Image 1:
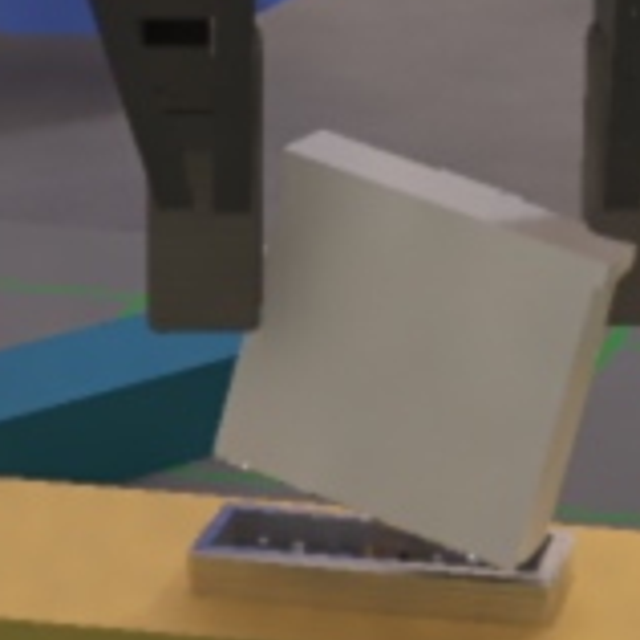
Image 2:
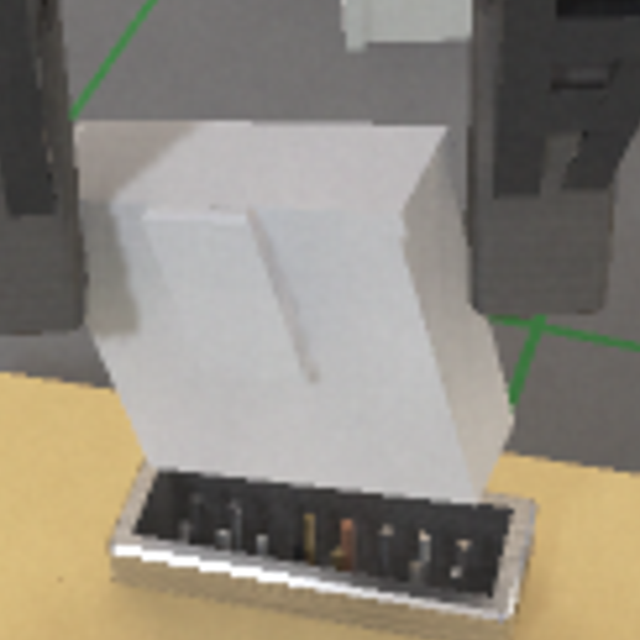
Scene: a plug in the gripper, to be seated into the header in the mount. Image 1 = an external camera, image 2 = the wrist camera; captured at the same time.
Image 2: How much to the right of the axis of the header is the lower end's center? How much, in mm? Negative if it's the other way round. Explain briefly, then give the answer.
Lower end at [329, 447], header at [323, 521]
Gap along the axis ≈ 4.6 mm
Pushed straight in, it lands at [330, 489]
Its miss has a component of 7.6 px to the right
Scale that way ≈ 13.16 px/mm
Offset = 7.6 / 13.16 = 0.6 mm
=> 0.6
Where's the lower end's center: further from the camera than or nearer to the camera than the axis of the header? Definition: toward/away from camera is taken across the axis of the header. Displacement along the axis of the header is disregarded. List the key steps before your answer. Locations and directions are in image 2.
Image 2: lower end at [329, 447], header at [323, 521]
Image 1: lower end at [377, 501], header at [382, 539]
Let g be the gap along the axis, d the offset away from image 2's camera, and s the offset to the right in image 2
s ≈ 0.6 mm
In image 2 it looks 5.5 mm out along the axis: 0.68 g + 0.74 d = 5.5
In image 1 it looks 3.1 mm out along the axis: 0.94 g - 0.35 d - 0.02 s = 3.1
Solving: g = 4.5 mm, d = 3.3 mm
=> further
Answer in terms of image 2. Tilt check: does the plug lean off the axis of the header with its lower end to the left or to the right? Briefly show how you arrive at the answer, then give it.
Lower end at [329, 447]
20 mm back along its center line: [256, 242]
If it were straight, that would be at [325, 241]
The difference has a component of 69.4 px to the left
At about 14.67 px/mm, that's 69.4 / 14.67 = 4.7 mm
Its top leans asin(4.7 / 20) = 14° that way, so its lower end points to the right
=> right
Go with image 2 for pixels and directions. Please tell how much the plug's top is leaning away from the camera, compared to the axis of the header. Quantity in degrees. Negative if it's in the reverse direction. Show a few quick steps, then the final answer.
If it were straight, the plug would be seen about 45° from end-on
It's seen about 48° from end-on
Its top leans 48 - 45 = 3° further from the camera, so its lower end points nearer to the camera
=> 3
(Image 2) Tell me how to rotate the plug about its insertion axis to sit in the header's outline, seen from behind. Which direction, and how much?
Counterclockwise, 9 degrees
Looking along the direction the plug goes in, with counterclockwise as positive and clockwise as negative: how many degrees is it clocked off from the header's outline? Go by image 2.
-9°
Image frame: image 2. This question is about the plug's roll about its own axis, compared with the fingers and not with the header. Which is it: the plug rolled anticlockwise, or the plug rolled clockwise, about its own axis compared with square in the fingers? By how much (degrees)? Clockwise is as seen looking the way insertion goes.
clockwise, 25°
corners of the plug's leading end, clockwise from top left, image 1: [211, 457], [250, 431], [543, 545], [512, 574]
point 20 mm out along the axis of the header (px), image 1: [385, 308]
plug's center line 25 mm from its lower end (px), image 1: [455, 217]
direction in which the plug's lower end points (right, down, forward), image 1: [-0.26, 0.94, 0.21]
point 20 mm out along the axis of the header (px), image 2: [319, 323]
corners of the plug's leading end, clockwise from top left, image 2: [196, 394], [515, 424], [478, 508], [151, 470]
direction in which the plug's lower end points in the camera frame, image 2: [0.27, 0.69, 0.67]
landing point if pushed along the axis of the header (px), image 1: [377, 554]
